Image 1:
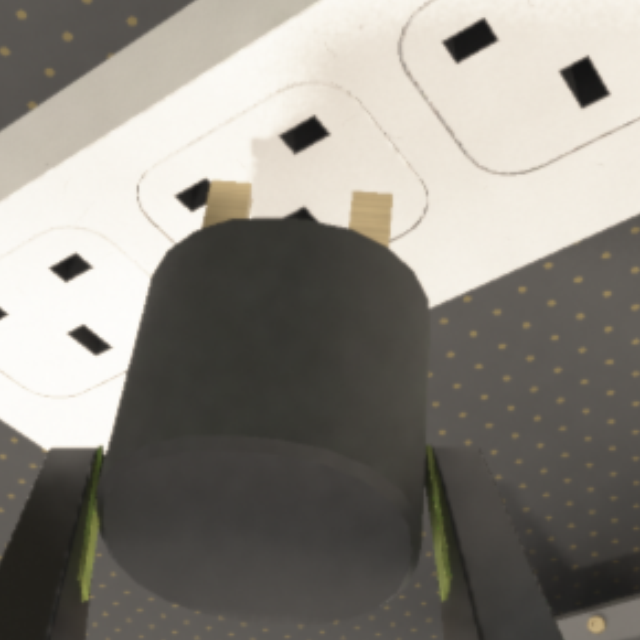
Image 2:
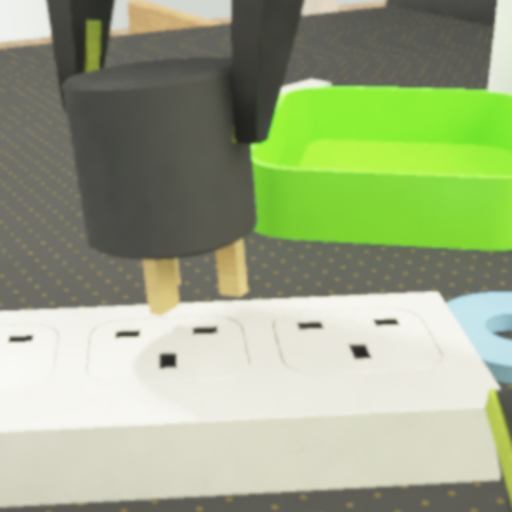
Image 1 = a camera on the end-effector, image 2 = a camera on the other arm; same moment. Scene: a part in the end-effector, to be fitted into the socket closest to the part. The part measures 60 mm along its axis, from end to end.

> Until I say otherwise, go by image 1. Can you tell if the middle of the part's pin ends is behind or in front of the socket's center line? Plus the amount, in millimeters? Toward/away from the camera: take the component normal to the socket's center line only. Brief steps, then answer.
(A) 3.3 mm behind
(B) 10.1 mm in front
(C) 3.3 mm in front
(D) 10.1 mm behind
Image 1: leading end at (300,240), socket at (282,201)
Image 2: leading end at (180,301), socket at (167,347)
Let g be the gap along the axis, d the offset away from image 1's camera, and s the offset to the right in image 1
s ≈ 2.9 mm
In image 1 it looks 6.3 mm out along the axis: 0.67 g + 0.74 d - 0.01 s = 6.3
In image 2 it looks 12.2 mm out along the axis: 0.89 g - 0.38 d - 0.26 s = 12.2
Solving: g = 13.1 mm, d = -3.3 mm
So: C

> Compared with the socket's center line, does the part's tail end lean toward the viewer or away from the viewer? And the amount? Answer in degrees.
toward, 2 degrees

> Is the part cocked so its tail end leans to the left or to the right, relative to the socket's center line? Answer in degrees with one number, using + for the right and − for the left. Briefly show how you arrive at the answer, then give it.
Leading end at (300,240)
50 mm back along its center line: (264,486)
If it were straight, that would be at (305,495)
The difference has a component of 40.2 px to the left
At about 7.28 px/mm, that's 40.2 / 7.28 = 5.5 mm
Its tail end leans asin(5.5 / 50) = 6° that way, so its leading end points to the right
So: -6

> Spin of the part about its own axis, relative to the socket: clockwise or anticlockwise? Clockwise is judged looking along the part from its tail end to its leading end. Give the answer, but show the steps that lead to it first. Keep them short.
Across its leading end, its midline runs from (214,233) to (387,247)
Matched to the socket, that would run from (231,271) to (374,206)
So it's rolled about 36° clockwise
So: clockwise
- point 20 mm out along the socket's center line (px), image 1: (283,285)
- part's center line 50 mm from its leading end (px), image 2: (158,111)
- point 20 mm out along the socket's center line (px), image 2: (163,280)
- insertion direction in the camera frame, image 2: [0.02, 0.87, 0.50]
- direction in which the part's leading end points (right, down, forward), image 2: [0.10, 0.90, 0.42]
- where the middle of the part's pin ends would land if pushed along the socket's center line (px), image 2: (182,345)
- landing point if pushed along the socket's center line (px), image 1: (299,186)
